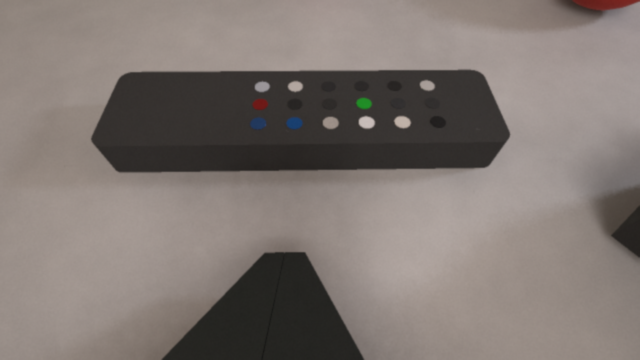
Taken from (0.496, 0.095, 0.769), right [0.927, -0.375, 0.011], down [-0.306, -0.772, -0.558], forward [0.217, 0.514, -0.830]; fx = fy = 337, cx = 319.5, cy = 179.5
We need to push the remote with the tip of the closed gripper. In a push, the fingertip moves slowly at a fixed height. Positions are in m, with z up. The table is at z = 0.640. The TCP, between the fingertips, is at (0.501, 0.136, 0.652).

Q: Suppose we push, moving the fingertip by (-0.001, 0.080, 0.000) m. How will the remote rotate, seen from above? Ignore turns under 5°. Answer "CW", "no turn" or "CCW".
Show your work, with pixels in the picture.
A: The push goes from (286, 273) to (229, 120).
In the picture, it goes mostly up.
The center of mass is at (304, 118).
The push's line passes left of the center of mass.
Pushing up, left of the center of mass, turns it clockwise.
Answer: CW
